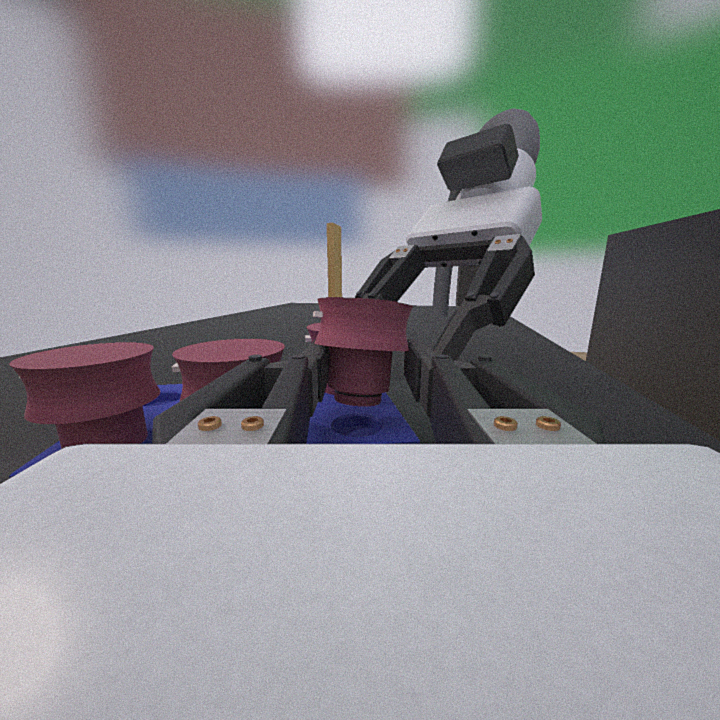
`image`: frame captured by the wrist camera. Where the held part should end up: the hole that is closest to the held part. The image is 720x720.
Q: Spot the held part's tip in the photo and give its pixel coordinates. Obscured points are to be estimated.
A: (357, 401)

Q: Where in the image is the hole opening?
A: (357, 424)

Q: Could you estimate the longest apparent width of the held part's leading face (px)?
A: 45 px

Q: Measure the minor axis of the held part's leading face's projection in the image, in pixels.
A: 9 px

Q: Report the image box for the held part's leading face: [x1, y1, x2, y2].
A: [335, 396, 379, 406]

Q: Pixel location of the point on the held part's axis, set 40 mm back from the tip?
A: (363, 318)

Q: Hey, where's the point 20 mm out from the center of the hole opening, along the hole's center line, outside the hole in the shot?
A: (357, 385)

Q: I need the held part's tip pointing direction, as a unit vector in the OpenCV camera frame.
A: [-0.08, 0.99, 0.08]

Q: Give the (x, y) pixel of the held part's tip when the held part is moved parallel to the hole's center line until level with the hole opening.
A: (357, 424)

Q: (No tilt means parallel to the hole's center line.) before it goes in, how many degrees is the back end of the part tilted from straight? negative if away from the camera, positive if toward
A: -10°

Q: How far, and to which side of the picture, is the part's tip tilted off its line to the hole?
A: 4° to the left
